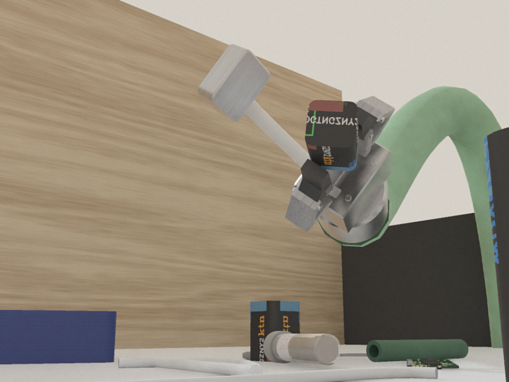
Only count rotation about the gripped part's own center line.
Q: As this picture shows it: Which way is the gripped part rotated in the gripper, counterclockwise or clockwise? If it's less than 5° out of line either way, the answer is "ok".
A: Counterclockwise
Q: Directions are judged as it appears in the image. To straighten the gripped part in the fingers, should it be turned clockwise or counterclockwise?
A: Clockwise
